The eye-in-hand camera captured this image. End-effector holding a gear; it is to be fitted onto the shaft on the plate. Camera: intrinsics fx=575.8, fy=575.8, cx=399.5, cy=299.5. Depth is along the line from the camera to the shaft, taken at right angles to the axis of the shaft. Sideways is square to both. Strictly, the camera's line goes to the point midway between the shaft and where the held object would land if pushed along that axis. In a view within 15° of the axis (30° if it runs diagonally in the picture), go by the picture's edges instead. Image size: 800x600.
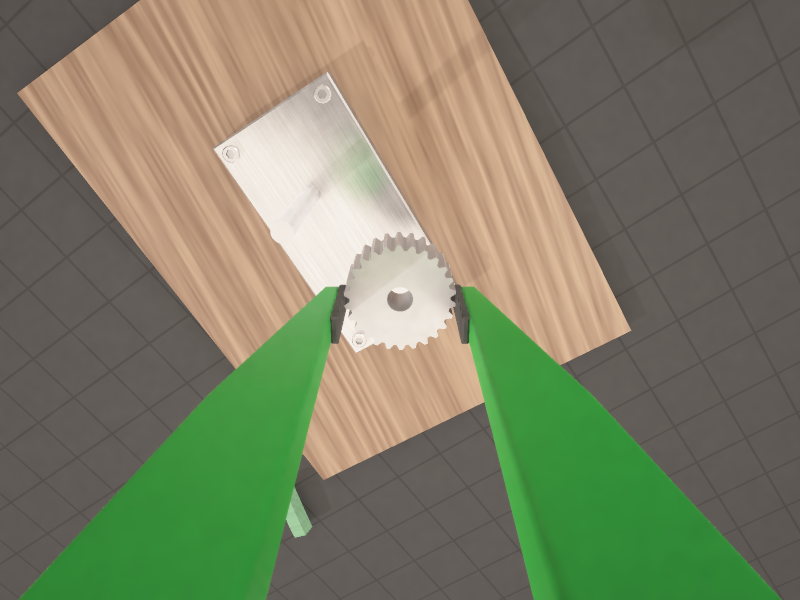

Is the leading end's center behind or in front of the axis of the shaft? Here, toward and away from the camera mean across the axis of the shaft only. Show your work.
Leading end at (400, 282), shaft at (282, 232)
Gap along the axis ≈ 3.0 mm
Pushed straight on, it lands at (400, 278)
Its miss has a component of 2.7 px away from the viewer
Scale that way ≈ 3.1 px/mm
Offset = 2.7 / 3.1 = 0.9 mm
Answer: behind
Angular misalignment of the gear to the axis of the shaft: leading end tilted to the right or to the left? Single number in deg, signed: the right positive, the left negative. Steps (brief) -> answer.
Leading end at (400, 282)
10 mm back along its center line: (400, 293)
If it were straight, that would be at (399, 294)
The difference has a component of 0.4 px to the right
At about 3.44 px/mm, that's 0.4 / 3.44 = 0.1 mm
Its back end leans asin(0.1 / 10) = 1° that way, so its leading end points to the left
Answer: -1
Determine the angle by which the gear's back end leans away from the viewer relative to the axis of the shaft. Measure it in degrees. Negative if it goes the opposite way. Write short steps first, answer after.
Leading end at (400, 282)
10 mm back along its center line: (400, 293)
If it were straight, that would be at (399, 294)
The difference has a component of 0.8 px toward the viewer
At about 3.24 px/mm, that's 0.8 / 3.24 = 0.2 mm
Its back end leans asin(0.2 / 10) = 1° that way, so its leading end points away from the viewer
Answer: -1
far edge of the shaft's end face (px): (278, 242)
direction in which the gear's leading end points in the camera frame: [0.00, -0.36, 0.93]
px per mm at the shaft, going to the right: 3.4
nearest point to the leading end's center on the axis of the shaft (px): (279, 235)
